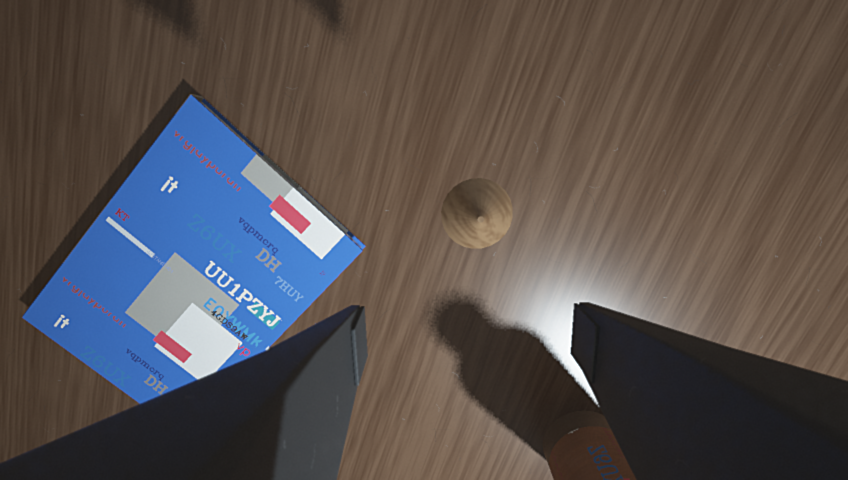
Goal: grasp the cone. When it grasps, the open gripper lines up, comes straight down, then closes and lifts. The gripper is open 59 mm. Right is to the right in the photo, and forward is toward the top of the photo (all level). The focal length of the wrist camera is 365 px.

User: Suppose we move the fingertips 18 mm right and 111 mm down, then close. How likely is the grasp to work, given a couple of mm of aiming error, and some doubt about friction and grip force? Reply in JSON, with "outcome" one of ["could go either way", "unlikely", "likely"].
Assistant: {"outcome": "unlikely"}

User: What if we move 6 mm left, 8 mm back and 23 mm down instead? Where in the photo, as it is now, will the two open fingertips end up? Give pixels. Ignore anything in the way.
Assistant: [360, 320] and [526, 318]

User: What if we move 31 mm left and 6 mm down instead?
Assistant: [267, 321] and [460, 319]
